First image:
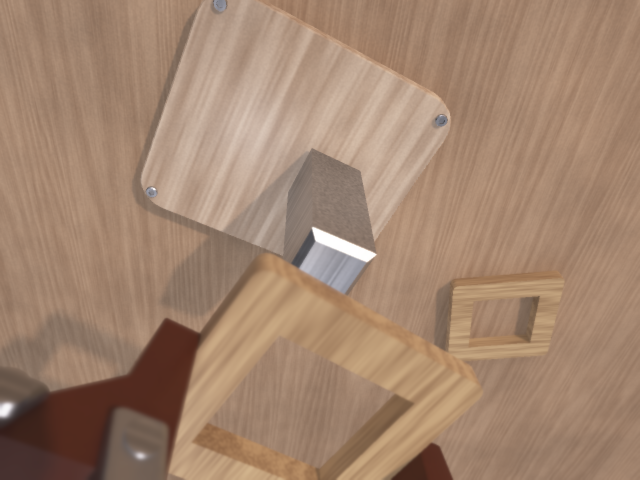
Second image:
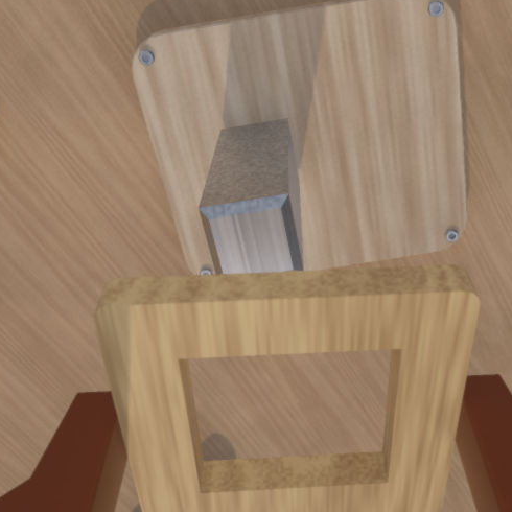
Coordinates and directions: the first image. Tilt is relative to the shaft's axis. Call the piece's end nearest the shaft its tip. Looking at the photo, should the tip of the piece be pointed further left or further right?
It should be pointed further right.

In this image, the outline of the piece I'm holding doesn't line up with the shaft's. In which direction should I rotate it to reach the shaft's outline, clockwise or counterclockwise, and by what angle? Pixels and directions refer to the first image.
Counterclockwise, 9°.

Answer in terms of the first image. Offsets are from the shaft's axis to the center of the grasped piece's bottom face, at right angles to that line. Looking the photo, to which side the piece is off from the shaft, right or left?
Left

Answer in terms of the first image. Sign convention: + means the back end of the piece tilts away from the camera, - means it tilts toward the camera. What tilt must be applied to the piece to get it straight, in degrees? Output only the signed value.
+6

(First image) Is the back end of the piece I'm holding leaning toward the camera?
Yes.

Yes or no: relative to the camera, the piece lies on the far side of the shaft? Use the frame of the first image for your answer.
No
